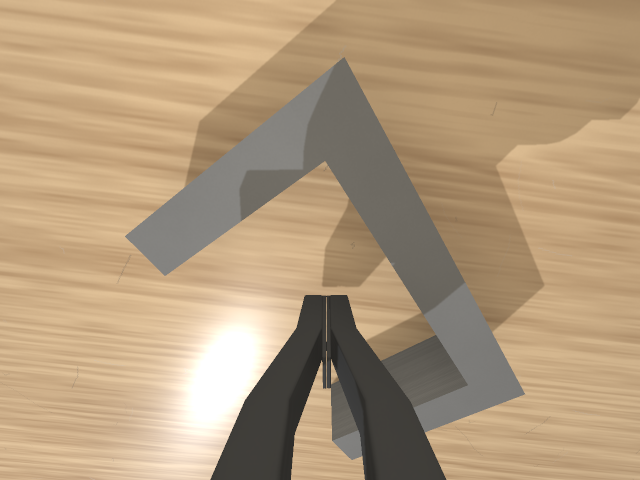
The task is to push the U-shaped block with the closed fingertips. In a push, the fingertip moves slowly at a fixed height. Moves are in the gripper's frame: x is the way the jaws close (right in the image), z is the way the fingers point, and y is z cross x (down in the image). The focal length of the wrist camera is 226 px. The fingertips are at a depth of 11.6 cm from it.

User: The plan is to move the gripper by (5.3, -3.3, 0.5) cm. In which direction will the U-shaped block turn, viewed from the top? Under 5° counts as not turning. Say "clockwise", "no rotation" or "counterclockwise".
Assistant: no rotation

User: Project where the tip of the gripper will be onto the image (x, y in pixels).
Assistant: (442, 249)

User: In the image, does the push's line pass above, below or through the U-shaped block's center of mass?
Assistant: Through it

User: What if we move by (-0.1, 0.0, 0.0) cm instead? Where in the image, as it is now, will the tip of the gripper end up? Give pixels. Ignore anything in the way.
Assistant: (324, 310)

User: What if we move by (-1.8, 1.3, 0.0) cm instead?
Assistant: (293, 328)
